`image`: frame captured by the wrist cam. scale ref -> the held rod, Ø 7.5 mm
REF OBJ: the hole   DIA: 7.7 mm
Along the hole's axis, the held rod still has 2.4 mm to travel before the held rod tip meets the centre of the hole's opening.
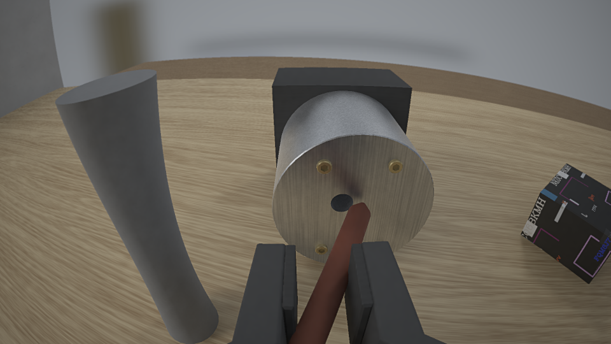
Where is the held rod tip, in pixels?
[362, 205]
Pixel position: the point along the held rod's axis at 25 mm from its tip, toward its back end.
[342, 259]
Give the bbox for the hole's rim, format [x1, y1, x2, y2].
[330, 193, 353, 211]
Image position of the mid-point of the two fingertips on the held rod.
[322, 272]
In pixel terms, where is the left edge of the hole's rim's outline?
[331, 205]
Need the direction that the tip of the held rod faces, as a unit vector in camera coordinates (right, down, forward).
[0.36, -0.51, 0.78]
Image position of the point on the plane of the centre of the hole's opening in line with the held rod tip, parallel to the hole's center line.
[361, 200]
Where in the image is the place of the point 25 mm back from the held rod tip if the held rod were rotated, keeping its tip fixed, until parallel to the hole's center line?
[376, 260]
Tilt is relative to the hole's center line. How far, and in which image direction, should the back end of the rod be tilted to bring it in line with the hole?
21° to the right
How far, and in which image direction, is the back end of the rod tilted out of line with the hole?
21° to the left
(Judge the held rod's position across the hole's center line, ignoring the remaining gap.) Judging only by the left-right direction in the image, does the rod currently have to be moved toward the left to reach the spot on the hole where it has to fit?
Yes
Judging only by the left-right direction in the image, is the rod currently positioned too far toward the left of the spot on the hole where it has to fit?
No
